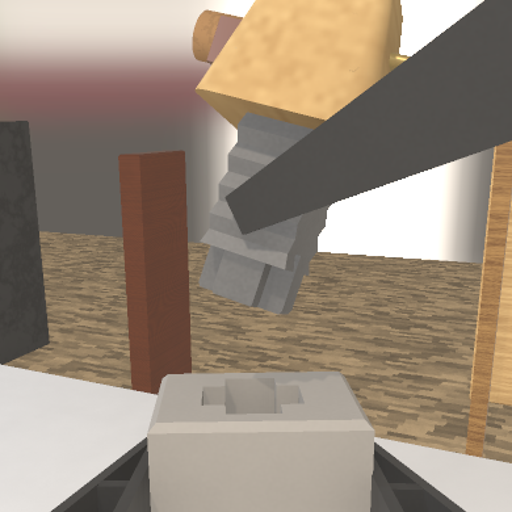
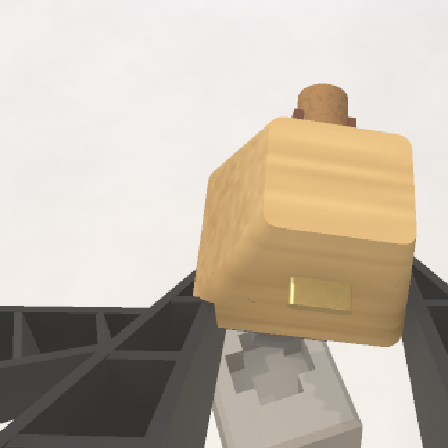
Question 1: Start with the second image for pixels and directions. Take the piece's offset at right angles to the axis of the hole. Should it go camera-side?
Yes.
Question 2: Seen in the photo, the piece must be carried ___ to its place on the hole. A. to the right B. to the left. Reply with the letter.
B
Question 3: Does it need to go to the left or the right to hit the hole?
left
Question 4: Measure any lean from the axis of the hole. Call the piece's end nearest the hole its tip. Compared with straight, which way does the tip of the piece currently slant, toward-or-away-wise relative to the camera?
Away from the camera
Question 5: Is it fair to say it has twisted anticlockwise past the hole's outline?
No
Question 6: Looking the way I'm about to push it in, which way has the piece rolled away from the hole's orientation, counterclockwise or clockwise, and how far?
Clockwise, 20°.
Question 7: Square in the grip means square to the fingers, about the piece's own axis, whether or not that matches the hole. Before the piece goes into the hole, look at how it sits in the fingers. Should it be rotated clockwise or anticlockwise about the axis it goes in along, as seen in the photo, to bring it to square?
It should be rotated anticlockwise.
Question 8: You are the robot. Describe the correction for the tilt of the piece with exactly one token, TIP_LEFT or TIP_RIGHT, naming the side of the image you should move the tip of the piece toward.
TIP_RIGHT
